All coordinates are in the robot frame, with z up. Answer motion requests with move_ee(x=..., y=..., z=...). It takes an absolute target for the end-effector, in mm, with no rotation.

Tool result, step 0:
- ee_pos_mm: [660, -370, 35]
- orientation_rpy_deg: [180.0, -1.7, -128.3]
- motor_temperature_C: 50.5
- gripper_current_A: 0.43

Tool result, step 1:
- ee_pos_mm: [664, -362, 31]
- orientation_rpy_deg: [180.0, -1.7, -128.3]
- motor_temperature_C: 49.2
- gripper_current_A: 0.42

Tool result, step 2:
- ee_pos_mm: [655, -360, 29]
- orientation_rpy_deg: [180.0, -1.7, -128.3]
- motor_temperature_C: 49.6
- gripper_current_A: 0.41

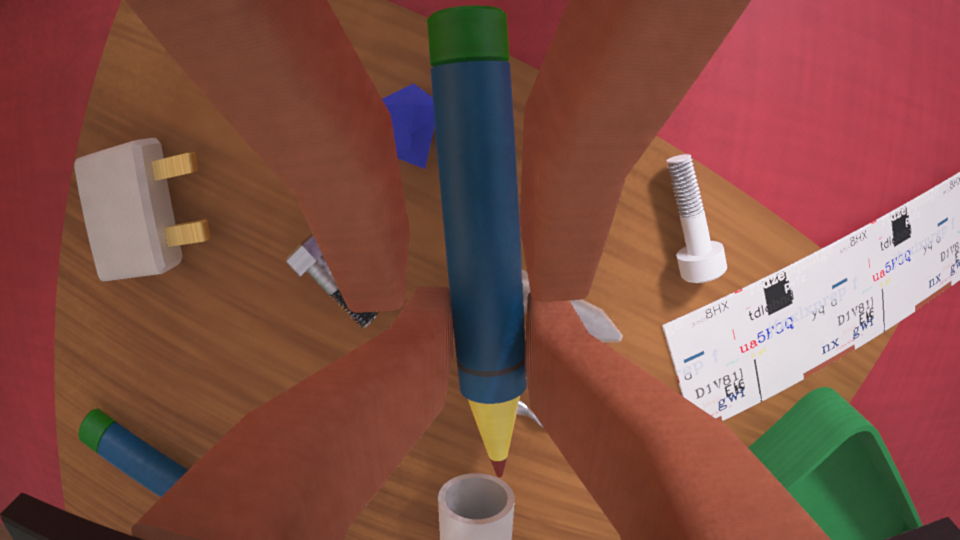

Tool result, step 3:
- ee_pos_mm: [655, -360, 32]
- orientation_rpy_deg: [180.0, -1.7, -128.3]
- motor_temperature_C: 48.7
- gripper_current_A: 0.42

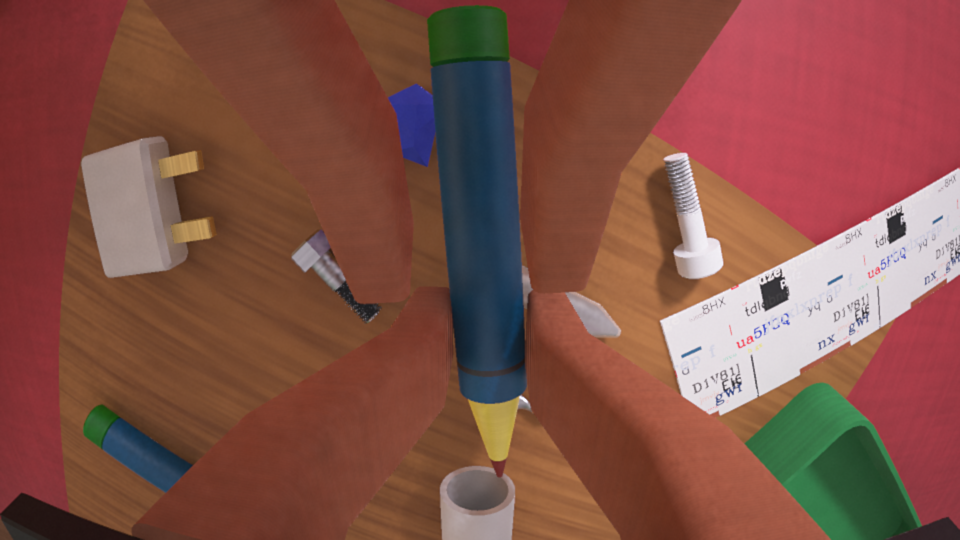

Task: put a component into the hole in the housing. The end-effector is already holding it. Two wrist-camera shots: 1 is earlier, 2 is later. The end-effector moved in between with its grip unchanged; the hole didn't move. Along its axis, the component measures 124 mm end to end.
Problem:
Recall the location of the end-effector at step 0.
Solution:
[660, -370, 35]
